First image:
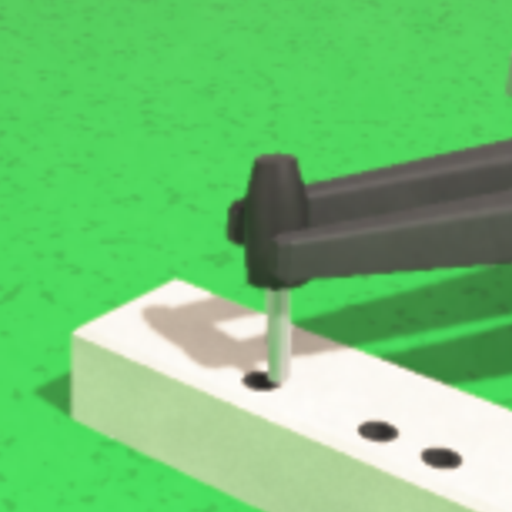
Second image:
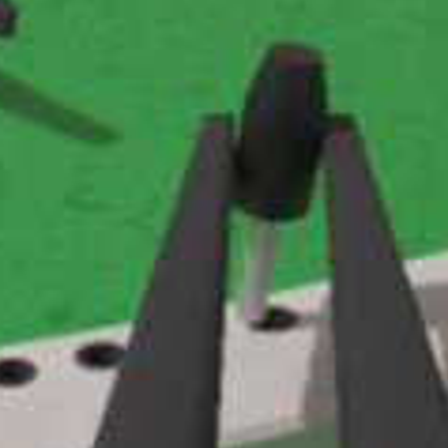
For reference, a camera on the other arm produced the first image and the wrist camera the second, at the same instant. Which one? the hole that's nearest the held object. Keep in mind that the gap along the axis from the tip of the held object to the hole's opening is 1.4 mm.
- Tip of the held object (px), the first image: [279, 380]
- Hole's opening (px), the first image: [261, 381]
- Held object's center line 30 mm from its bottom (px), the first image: [276, 210]
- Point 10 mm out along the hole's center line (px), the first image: [264, 330]
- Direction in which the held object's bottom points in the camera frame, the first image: [0.03, 0.94, 0.34]
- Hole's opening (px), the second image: [272, 319]
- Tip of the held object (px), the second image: [249, 317]
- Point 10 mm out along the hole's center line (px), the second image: [272, 256]
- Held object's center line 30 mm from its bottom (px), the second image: [284, 117]
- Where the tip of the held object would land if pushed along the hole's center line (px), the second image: [249, 326]
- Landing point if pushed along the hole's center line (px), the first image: [278, 387]
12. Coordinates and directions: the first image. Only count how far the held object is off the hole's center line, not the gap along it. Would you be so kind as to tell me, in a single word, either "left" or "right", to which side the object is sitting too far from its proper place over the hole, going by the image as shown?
right
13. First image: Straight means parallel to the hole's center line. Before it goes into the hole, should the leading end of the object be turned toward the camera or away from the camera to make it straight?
away
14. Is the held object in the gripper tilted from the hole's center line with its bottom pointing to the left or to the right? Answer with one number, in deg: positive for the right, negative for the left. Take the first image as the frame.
5
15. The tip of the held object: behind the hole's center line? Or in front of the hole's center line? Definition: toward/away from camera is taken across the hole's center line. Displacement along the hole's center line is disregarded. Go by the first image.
In front
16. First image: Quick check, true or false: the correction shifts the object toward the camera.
False
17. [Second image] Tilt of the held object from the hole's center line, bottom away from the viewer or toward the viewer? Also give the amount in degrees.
0°
